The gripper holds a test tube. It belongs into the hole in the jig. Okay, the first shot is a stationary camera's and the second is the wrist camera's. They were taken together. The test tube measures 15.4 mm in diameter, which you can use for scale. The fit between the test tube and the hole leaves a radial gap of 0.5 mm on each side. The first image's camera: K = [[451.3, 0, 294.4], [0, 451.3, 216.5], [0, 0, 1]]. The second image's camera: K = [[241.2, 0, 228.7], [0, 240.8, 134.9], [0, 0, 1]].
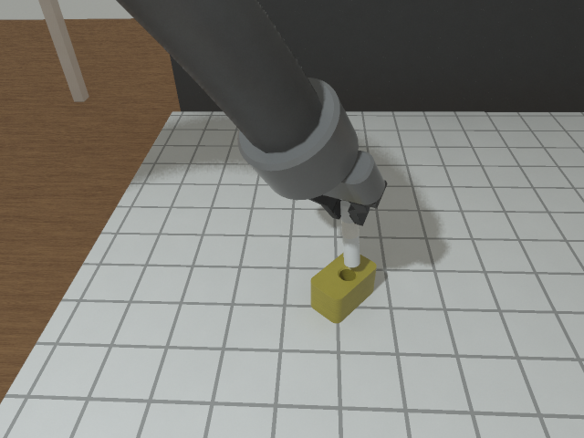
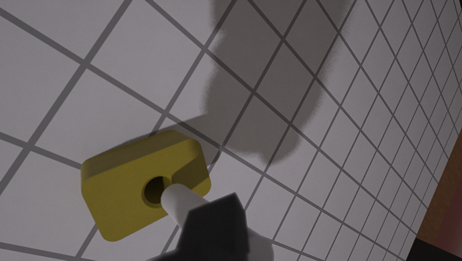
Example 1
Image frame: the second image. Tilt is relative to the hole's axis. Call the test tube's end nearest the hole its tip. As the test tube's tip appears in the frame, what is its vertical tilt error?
Tip tilted down
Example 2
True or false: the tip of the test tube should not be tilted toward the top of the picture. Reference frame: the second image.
False
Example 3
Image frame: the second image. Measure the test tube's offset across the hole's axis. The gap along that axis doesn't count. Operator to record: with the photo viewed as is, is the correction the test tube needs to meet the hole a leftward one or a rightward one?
Leftward
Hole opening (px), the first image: (347, 273)
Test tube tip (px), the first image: (352, 263)
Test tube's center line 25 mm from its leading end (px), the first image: (351, 242)
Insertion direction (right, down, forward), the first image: [0.02, 0.78, 0.63]
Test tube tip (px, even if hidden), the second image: (175, 197)
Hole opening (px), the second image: (160, 191)
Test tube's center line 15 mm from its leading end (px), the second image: (184, 206)
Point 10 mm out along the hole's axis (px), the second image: (165, 198)
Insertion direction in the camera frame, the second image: [-0.52, -0.17, 0.84]
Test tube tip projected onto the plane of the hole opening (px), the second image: (168, 189)
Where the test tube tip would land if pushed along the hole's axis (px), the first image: (351, 271)
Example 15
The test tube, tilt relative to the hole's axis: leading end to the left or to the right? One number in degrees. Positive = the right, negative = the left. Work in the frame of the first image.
5.8
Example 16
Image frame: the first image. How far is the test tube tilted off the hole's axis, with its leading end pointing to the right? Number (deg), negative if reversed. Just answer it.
5.8
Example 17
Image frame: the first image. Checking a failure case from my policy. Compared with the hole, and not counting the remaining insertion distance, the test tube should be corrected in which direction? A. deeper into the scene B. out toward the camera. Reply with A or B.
B
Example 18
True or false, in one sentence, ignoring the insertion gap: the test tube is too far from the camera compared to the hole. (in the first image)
True, it is too far from the camera.
